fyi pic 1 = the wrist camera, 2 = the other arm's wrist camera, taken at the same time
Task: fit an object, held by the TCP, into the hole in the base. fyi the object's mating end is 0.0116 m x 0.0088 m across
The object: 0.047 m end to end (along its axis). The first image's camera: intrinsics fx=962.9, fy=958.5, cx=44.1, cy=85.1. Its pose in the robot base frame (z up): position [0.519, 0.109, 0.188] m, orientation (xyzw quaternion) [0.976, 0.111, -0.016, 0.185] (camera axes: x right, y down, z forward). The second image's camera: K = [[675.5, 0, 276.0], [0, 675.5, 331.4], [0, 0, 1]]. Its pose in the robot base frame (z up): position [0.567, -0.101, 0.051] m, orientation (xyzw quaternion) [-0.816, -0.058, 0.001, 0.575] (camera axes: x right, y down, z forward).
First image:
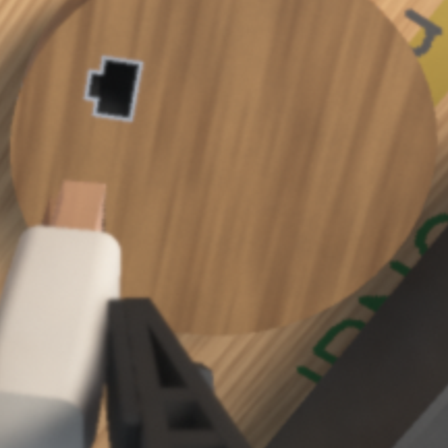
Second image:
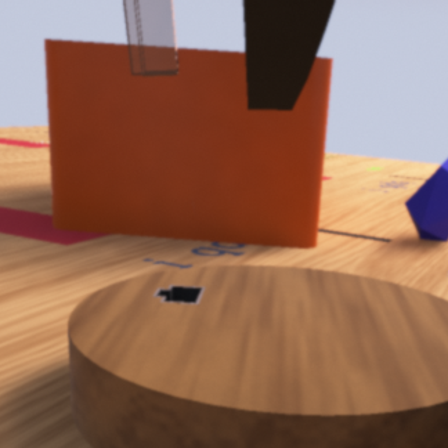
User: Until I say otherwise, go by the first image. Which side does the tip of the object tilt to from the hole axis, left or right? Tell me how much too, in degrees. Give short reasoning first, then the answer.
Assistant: Tip at (84, 211)
30 mm back along its center line: (53, 339)
If it were straight, that would be at (76, 321)
The difference has a component of 23.3 px left
At about 7.64 px/mm, that's 23.3 / 7.64 = 3.0 mm
Its rear end leans asin(3.0 / 30) = 6° that way, so its tip points right
So: right, 6 deg
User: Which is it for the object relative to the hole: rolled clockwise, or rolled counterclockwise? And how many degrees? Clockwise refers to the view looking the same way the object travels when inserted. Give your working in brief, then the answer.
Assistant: Across its tip, its midline runs from (57, 209) to (111, 214)
Matched to the hole, that would run from (57, 206) to (111, 217)
So it's rolled about 8° counterclockwise
So: counterclockwise, 8 deg
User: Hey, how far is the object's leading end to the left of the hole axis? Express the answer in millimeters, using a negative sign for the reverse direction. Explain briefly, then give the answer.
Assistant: Tip at (84, 211), hole at (117, 89)
Gap along the axis ≈ 45.6 mm
Pushed straight in, it lands at (91, 104)
Its miss has a component of 24.9 px left
Scale that way ≈ 4.95 px/mm
Offset = 24.9 / 4.95 = 5.0 mm
So: 5.0
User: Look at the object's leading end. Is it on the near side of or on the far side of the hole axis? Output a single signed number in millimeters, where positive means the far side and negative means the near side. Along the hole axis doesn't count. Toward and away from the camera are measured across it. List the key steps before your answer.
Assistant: The first image: tip at (84, 211), hole at (117, 89)
The second image: tip at (161, 73), hole at (183, 294)
Let g be the gap along the axis, d the offset away from the first image's camera, and s the offset to the right in the first image
s ≈ -5.0 mm
In the first image it looks 19.6 mm out along the axis: 0.36 g + 0.93 d + 0.03 s = 19.6
In the second image it looks 42.6 mm out along the axis: 0.96 g - 0.29 d - 0.01 s = 42.6
Solving: g = 45.4 mm, d = 3.7 mm
So: 3.7
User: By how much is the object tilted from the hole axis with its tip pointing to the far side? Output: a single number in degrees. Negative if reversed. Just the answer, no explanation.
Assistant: -6
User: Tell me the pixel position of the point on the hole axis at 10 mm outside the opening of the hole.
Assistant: (117, 107)
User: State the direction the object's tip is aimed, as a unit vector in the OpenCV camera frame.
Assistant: [0.17, -0.45, 0.88]
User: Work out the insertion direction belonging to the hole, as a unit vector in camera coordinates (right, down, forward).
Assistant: [0.07, -0.36, 0.93]
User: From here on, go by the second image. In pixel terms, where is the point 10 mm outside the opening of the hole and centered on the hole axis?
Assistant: (184, 250)
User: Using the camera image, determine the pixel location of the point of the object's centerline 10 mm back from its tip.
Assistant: (155, 16)
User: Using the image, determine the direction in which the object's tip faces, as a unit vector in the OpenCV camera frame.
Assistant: [0.03, 0.89, 0.45]
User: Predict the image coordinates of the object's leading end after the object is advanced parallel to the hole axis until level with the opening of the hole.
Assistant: (159, 298)
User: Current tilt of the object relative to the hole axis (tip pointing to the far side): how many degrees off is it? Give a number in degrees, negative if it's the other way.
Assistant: 6
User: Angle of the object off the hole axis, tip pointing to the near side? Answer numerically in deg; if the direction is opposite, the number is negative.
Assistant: -6
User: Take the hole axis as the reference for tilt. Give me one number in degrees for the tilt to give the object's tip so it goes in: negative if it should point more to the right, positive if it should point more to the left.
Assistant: +6°
